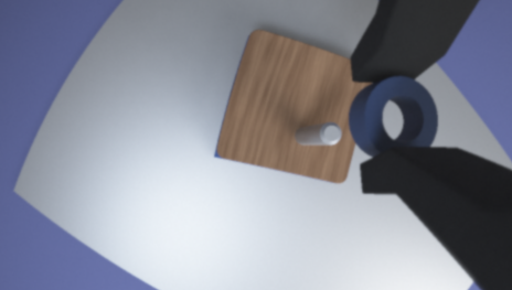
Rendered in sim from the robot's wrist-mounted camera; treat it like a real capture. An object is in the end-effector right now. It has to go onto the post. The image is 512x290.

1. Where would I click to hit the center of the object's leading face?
(384, 120)

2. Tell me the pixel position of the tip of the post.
(332, 133)

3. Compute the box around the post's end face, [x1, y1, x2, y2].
[324, 125, 339, 141]

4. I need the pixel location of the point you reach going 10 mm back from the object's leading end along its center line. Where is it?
(399, 119)

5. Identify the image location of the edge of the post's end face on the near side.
(324, 134)

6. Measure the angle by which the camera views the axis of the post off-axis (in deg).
20°

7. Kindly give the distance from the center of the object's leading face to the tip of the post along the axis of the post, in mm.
74.5 mm

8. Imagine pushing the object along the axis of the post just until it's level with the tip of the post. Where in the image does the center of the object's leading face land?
(318, 129)

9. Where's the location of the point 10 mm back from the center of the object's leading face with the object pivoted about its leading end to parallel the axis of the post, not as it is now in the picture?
(399, 119)

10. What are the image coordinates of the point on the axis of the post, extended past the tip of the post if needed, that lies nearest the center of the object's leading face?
(403, 128)

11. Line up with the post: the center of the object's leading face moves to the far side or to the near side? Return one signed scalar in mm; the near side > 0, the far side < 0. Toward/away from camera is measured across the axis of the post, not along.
-7.4

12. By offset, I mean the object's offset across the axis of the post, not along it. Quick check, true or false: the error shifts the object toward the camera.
True

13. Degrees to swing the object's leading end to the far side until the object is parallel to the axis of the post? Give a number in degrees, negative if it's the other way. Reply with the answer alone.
1

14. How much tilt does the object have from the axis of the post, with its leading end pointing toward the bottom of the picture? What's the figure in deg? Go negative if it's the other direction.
0
